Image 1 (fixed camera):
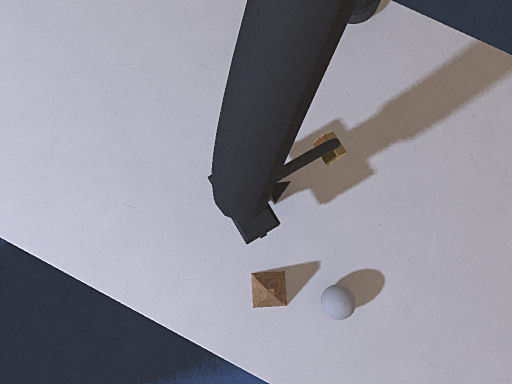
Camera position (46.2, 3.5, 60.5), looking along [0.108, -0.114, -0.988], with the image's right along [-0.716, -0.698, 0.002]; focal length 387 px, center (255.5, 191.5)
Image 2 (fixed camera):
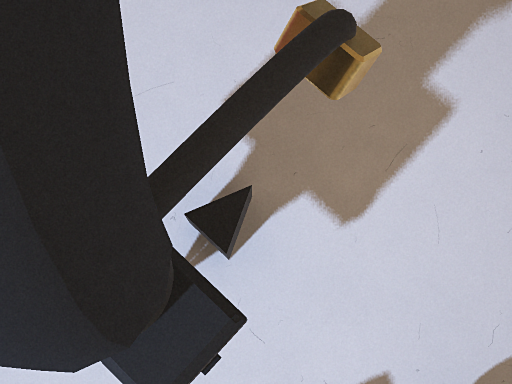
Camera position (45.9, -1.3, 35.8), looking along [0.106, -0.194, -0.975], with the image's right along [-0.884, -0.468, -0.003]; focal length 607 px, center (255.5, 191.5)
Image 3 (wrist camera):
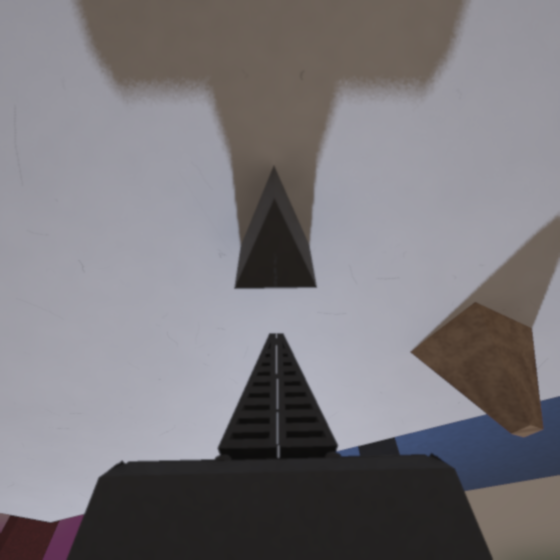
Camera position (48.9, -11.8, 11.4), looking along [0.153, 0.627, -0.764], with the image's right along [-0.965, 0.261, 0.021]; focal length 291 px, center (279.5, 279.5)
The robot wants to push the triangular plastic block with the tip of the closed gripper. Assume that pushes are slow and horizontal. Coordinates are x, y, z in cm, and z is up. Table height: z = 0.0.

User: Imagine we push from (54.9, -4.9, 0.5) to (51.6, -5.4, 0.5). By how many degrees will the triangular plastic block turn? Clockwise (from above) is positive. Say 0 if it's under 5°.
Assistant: -24
